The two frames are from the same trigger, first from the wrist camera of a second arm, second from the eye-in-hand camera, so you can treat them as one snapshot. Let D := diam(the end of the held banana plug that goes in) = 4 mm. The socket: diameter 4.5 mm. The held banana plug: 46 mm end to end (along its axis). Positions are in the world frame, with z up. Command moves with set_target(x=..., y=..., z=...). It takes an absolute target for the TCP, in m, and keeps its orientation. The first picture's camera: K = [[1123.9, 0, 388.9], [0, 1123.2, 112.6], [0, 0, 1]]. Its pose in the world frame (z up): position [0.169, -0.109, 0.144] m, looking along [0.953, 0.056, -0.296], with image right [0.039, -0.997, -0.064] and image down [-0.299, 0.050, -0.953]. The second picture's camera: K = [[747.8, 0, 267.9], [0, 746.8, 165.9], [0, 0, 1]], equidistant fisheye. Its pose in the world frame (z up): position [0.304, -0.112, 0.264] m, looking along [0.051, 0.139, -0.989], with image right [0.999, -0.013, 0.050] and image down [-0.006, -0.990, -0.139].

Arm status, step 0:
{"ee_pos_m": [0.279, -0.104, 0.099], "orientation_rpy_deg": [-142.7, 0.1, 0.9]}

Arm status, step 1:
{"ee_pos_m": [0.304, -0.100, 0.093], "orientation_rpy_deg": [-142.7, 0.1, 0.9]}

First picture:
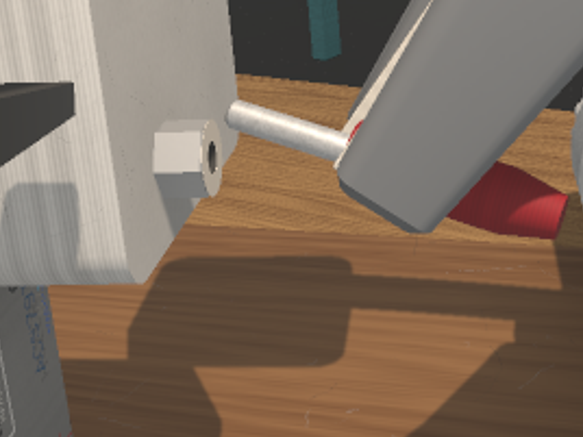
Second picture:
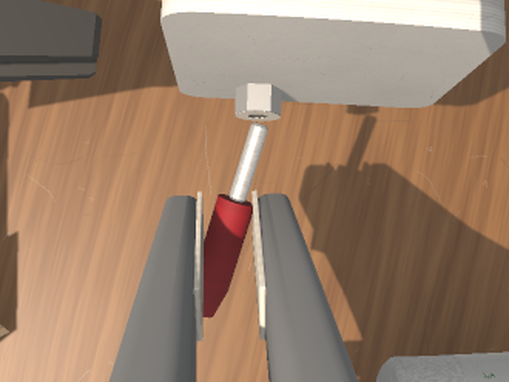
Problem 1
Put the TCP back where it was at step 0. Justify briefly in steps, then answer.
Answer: Now at [0.304, -0.100, 0.093]
Move by [-0.025, -0.004, 0.006]
x: 0.304 - 0.025 = 0.279
y: -0.100 - 0.004 = -0.104
z: 0.093 + 0.006 = 0.099
So: set_target(x=0.279, y=-0.104, z=0.099)
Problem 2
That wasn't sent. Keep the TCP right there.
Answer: set_target(x=0.304, y=-0.100, z=0.093)
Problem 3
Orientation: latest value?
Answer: [-142.7, 0.1, 0.9]
